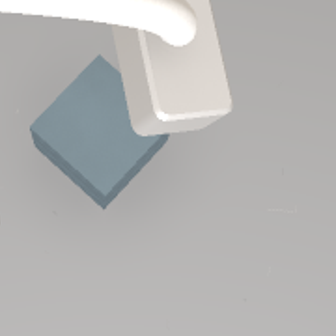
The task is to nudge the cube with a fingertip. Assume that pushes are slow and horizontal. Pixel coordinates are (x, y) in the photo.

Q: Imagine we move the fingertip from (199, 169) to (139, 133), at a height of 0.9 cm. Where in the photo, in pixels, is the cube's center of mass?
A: (101, 134)

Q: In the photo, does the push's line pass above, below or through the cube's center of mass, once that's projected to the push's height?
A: Above it

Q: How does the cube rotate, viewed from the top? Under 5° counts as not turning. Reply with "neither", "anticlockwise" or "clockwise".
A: anticlockwise
